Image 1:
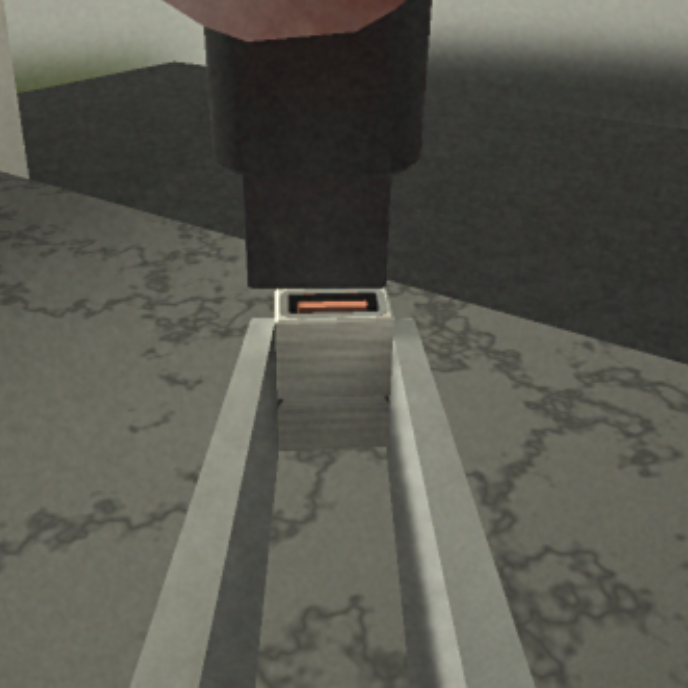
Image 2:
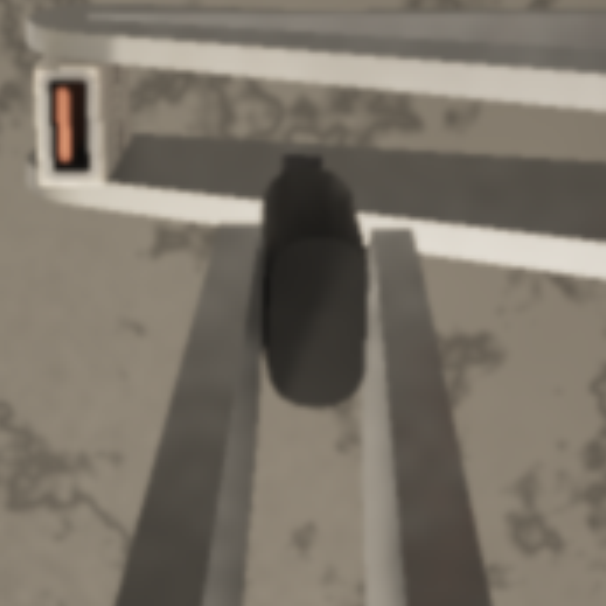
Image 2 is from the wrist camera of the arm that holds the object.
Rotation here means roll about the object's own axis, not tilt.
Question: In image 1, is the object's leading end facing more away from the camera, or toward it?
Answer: Away
